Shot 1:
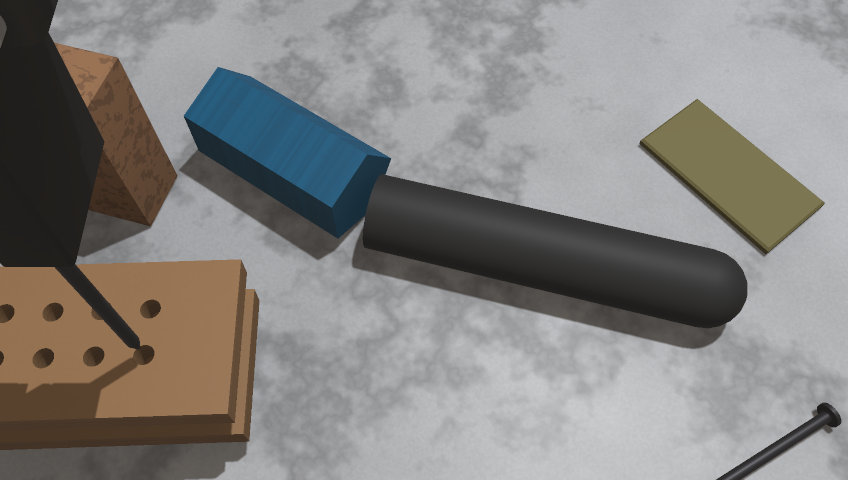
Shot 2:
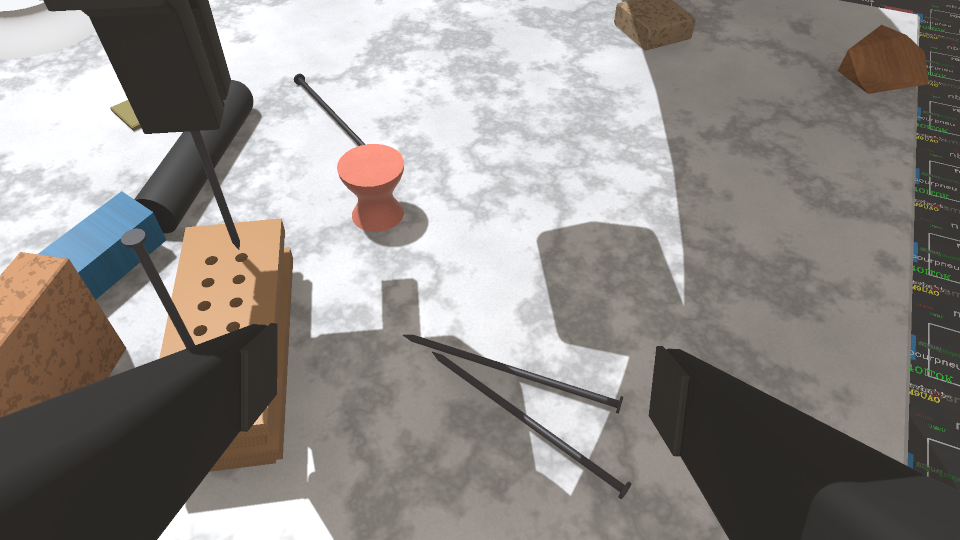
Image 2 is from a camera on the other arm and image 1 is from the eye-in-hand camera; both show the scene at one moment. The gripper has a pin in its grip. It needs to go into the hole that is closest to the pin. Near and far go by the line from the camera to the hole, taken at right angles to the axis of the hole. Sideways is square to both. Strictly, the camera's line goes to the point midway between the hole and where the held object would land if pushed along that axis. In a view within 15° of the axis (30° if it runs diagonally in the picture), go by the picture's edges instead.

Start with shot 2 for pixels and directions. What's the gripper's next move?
It's lined up and straight, so guide it straight in.
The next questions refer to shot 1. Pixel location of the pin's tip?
(139, 348)
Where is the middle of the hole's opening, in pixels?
(143, 354)
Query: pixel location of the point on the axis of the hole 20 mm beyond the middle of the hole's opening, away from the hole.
(108, 316)
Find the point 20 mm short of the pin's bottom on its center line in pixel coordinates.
(103, 308)
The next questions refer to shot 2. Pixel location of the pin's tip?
(239, 249)
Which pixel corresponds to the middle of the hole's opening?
(241, 257)
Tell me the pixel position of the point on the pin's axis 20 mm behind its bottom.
(223, 206)
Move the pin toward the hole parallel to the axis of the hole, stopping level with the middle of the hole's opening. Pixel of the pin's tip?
(241, 257)
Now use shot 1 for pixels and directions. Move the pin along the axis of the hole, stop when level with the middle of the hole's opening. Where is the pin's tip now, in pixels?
(145, 355)
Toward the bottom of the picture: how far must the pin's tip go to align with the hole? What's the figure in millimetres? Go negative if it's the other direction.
-0.1
